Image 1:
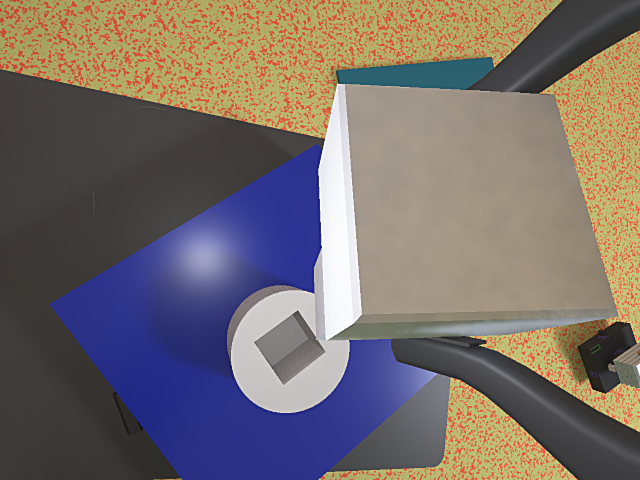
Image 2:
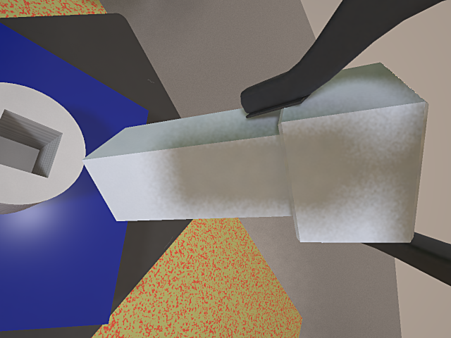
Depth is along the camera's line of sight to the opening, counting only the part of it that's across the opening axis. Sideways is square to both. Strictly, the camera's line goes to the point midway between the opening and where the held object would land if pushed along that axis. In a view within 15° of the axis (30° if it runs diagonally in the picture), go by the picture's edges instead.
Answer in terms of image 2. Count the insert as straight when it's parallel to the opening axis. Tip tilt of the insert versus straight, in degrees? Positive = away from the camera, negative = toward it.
-11°
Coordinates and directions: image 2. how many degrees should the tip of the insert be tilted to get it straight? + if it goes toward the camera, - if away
-11°
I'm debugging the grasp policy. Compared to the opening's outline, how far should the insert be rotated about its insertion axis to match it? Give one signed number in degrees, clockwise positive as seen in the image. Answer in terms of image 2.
-35°
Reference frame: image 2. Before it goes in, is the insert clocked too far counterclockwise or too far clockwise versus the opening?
clockwise
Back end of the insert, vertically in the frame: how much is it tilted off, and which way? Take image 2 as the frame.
16°, down
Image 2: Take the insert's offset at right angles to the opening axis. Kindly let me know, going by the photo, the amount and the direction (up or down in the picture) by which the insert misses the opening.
Down, 31.9 mm
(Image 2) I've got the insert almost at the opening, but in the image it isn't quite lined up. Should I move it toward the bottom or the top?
top
